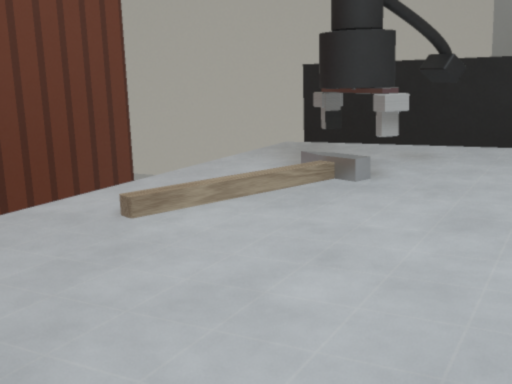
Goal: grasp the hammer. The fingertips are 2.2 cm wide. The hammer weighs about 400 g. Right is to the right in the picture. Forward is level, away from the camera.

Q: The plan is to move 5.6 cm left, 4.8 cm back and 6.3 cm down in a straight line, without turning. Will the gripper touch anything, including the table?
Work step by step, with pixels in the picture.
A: Path of the gripper's tip: (356, 131) to (312, 195)
Height above the table: 4.7 cm to -1.5 cm
After 4.6 cm, a finger hits the hammer at (306, 151).
Answer: Yes
